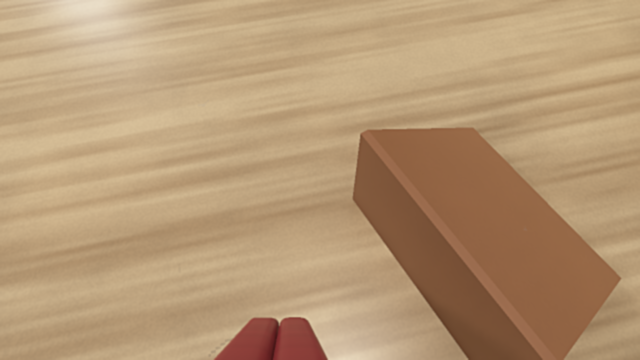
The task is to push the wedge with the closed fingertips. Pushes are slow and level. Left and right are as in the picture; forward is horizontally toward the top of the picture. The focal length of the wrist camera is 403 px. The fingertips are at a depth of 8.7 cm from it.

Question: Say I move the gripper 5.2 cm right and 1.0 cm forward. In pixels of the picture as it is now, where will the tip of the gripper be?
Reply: [512, 282]

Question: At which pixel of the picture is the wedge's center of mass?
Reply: [471, 233]

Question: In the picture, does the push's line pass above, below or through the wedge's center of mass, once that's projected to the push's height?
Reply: Below it

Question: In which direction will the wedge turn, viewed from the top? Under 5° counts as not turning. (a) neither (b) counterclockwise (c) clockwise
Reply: b

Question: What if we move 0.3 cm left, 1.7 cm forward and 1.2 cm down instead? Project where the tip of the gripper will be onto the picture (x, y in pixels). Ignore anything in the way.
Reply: [275, 269]

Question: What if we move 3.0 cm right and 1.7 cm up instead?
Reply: [440, 316]

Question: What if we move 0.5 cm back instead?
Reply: [278, 356]

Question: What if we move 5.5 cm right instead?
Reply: [538, 331]
